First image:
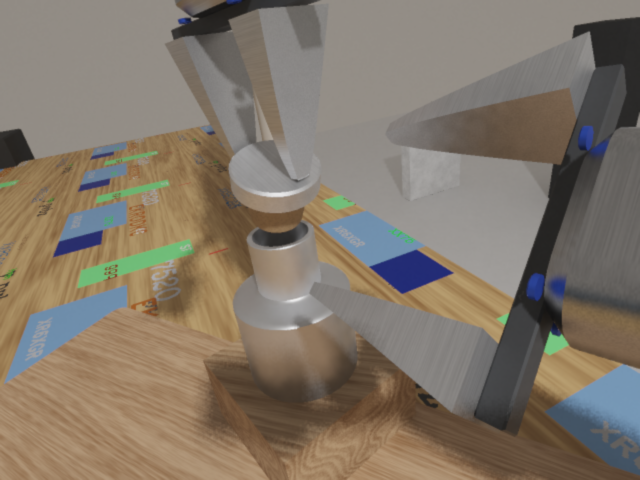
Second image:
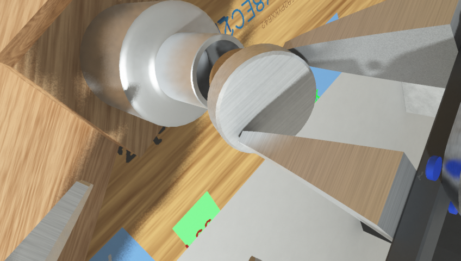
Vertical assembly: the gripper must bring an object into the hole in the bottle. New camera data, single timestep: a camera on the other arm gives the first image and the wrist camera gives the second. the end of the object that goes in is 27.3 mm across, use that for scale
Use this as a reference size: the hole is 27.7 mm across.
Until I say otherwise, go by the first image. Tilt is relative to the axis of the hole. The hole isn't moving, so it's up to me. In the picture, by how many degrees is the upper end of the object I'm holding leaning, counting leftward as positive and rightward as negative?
-7°

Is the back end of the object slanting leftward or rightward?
It slants rightward.

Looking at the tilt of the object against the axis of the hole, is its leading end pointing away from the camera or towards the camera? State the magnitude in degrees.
Away, 22°
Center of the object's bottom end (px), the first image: (277, 214)
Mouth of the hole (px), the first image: (280, 232)
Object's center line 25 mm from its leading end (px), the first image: (275, 170)
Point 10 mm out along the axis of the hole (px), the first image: (276, 213)
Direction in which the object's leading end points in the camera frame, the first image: [-0.06, 0.68, 0.73]
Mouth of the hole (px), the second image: (222, 73)
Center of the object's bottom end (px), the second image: (237, 77)
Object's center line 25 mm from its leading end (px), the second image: (265, 102)
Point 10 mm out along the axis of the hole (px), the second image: (238, 75)
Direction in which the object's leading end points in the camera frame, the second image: [-0.37, -0.45, 0.81]
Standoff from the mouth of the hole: 10.3 mm
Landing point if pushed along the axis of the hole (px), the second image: (221, 74)
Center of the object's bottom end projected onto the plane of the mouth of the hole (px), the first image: (280, 233)

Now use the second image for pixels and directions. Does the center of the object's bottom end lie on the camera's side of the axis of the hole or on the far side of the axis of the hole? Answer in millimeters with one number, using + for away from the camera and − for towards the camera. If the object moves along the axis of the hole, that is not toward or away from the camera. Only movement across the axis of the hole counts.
-0.9

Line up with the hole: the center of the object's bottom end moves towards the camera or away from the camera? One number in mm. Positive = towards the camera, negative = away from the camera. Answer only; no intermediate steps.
-0.9
